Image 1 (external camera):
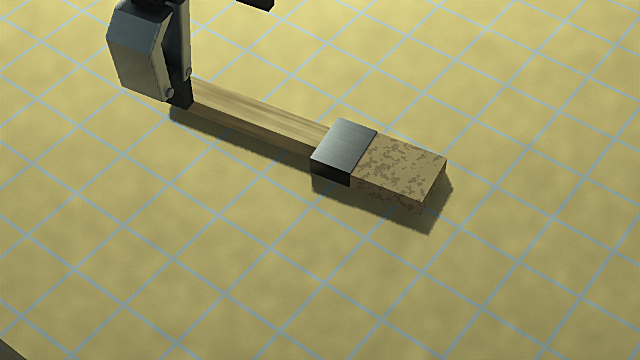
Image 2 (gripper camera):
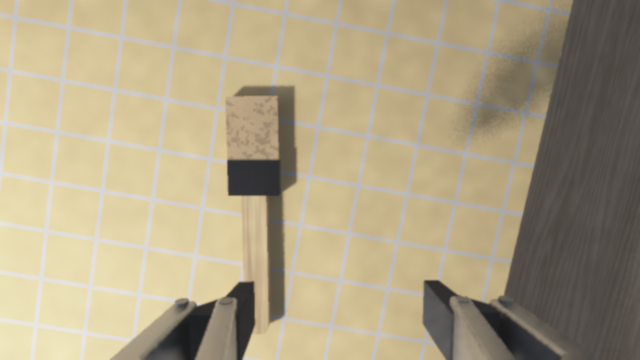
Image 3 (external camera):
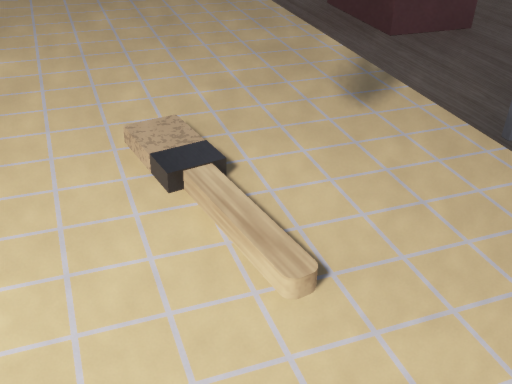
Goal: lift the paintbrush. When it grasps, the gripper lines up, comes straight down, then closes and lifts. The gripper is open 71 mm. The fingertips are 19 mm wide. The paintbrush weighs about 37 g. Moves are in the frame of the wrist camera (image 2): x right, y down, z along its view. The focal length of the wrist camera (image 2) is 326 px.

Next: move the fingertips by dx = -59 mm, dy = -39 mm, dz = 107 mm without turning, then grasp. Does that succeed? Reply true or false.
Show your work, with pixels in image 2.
Open fingertips: [204, 196] and [299, 196]
Their height above the table: 5 mm
Way in: clear.
The fingers overlap it by 8 mm from their tips.
Width at the pads: 36 mm
Once gripped, the pads press on it head-on.
Weight: about 37 g
Center of mass: [255, 199], 4 mm horizontally from the middle of where it's gripped
The pads can hold that.
Answer: true

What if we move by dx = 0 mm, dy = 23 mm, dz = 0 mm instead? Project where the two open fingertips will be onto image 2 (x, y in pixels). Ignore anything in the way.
[254, 358] and [423, 356]

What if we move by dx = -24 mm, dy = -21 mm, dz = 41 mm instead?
[225, 236] and [355, 235]

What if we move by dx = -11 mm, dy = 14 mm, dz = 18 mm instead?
[238, 318] and [387, 317]

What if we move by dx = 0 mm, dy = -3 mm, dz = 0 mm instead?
[254, 297] and [423, 296]

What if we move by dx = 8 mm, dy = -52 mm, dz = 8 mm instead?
[276, 179] and [435, 178]

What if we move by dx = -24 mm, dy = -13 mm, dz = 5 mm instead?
[202, 268] and [365, 268]
